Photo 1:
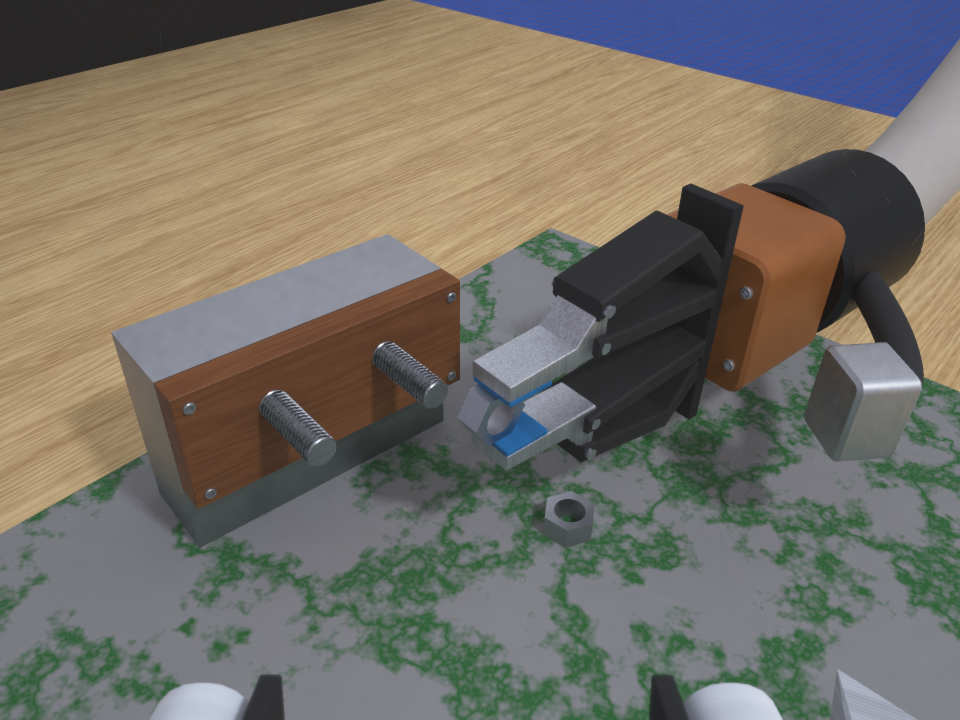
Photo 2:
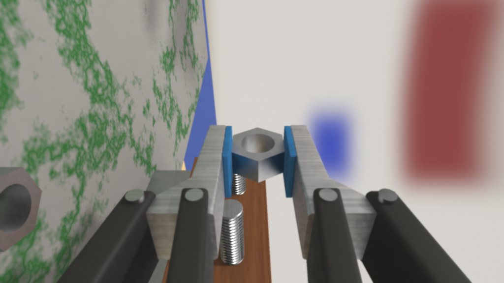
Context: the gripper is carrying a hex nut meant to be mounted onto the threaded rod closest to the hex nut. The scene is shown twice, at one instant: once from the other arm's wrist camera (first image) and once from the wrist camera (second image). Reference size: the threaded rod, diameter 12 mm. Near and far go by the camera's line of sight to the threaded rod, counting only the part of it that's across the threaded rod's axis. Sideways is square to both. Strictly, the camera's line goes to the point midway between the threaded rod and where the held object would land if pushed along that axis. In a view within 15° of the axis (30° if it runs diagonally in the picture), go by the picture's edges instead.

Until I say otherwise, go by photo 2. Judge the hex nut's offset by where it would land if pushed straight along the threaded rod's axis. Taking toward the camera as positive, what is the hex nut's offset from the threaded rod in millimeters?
0.9 mm

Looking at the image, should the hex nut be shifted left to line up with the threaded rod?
Yes

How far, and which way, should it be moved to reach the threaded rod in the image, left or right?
12.0 mm left

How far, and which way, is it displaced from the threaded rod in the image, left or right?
12.0 mm right
